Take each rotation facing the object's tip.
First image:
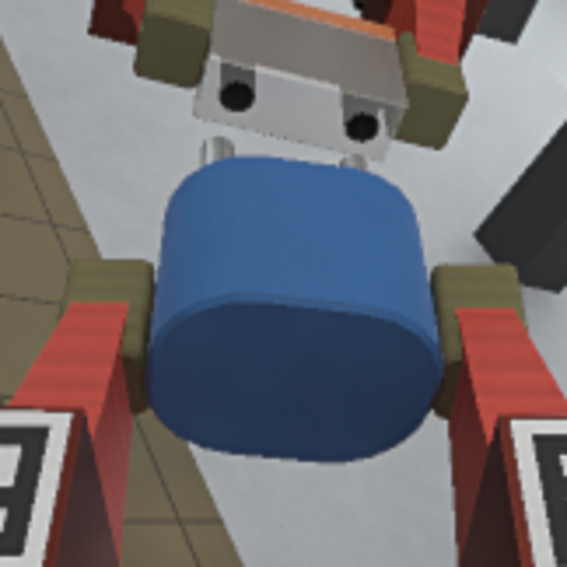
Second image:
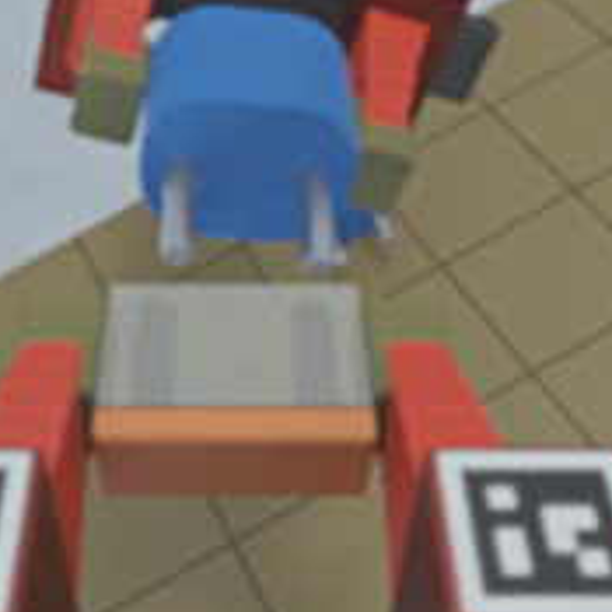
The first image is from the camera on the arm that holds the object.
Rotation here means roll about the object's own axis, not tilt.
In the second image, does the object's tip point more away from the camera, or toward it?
toward
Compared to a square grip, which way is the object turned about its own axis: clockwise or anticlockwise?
anticlockwise
